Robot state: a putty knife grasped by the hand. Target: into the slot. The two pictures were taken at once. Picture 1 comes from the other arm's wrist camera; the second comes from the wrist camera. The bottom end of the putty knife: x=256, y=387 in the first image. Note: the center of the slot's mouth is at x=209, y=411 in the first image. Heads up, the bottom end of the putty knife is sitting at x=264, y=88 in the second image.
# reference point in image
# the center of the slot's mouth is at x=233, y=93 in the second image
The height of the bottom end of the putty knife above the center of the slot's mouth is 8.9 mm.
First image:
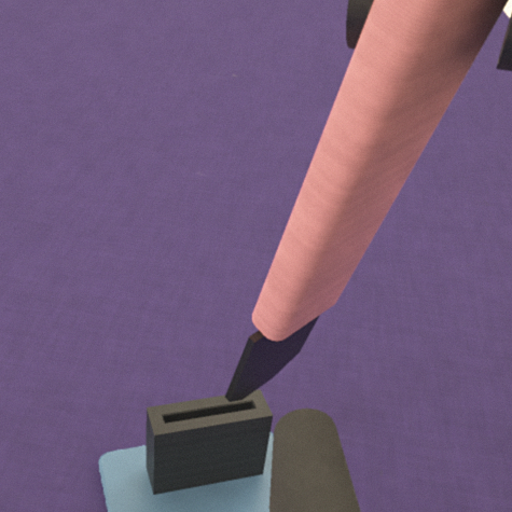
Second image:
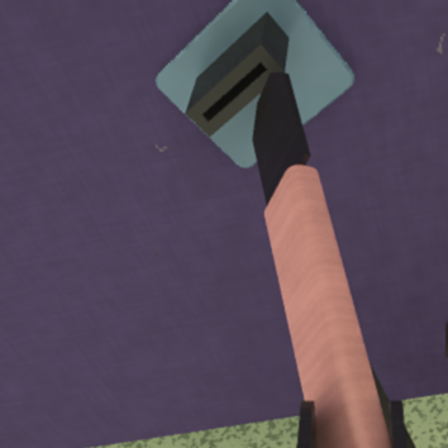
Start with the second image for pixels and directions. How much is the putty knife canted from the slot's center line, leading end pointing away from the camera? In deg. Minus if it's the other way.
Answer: -11.9
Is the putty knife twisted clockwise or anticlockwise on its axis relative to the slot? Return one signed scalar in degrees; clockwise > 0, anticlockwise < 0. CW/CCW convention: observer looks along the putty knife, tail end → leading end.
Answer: -25.6
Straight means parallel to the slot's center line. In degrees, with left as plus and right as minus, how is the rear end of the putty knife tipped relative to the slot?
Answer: -16.6°
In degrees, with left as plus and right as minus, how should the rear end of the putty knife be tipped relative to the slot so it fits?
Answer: +16.6°
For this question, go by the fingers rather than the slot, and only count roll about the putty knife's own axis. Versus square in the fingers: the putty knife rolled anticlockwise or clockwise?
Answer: Clockwise
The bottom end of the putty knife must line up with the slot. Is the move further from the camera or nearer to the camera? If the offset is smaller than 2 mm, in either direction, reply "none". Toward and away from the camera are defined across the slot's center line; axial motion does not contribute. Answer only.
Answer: Further
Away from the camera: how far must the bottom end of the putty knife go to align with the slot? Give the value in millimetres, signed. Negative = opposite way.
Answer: +8.5
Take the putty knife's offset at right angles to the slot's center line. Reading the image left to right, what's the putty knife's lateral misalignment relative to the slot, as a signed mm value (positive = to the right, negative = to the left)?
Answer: +8.5 mm
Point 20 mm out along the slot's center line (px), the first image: x=214, y=356
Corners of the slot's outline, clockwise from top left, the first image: x=162, y=415, x=252, y=400, x=255, y=407, x=165, y=422
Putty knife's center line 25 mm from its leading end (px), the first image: x=279, y=341
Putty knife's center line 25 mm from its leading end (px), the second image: x=280, y=152
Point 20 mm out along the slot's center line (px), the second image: x=226, y=126
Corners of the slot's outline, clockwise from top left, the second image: x=202, y=115, x=260, y=63, x=267, y=70, x=208, y=121
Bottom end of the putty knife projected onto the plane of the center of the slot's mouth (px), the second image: x=267, y=75
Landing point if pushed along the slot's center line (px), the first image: x=253, y=410
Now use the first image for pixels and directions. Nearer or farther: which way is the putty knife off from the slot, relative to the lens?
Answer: Farther
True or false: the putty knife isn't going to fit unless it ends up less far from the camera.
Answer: True
